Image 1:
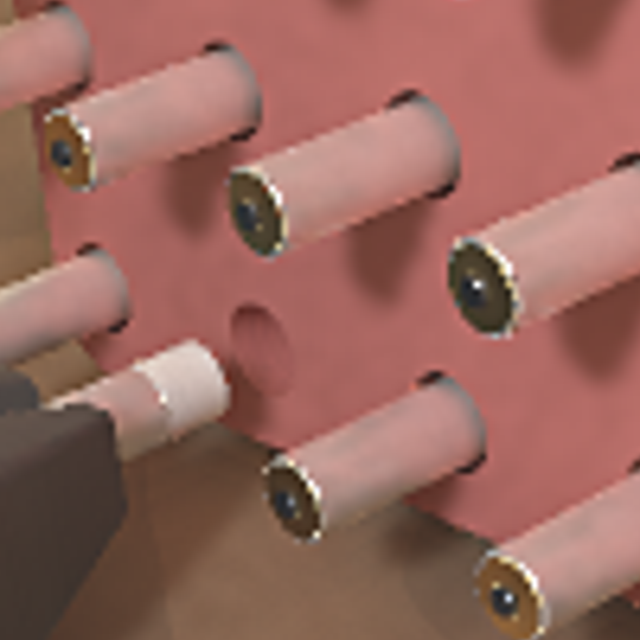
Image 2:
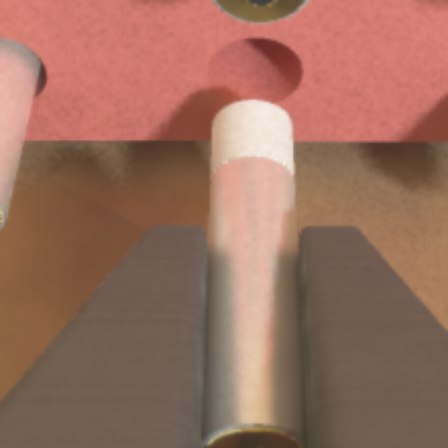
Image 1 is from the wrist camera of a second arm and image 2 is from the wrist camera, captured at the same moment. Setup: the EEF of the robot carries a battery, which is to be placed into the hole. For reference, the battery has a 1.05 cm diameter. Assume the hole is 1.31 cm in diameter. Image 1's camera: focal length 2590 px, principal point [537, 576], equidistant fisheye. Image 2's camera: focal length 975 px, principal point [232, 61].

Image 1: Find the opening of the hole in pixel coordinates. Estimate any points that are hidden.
[262, 350]
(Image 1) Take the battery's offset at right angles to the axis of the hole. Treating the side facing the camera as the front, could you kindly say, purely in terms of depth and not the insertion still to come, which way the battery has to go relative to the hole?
Toward the front
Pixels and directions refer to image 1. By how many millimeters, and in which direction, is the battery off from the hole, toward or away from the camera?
0.7 mm away from the camera
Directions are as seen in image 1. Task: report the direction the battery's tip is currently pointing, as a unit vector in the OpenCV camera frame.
[0.71, -0.40, 0.59]
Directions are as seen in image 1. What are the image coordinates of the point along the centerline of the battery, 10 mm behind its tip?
[141, 407]
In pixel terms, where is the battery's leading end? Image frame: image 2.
[252, 125]
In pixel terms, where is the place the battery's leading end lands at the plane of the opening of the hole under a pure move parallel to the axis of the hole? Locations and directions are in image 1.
[260, 353]
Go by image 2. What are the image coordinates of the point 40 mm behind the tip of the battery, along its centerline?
[253, 414]
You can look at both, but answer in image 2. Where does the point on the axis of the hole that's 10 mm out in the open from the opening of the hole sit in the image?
[256, 126]
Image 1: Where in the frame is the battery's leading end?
[203, 379]
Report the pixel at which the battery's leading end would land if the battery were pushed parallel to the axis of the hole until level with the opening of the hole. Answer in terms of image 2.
[251, 75]
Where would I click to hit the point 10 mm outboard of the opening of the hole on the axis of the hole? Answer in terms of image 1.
[202, 377]
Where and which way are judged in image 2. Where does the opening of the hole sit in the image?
[255, 72]
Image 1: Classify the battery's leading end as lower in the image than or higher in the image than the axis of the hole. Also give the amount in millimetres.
lower, 0.3 mm
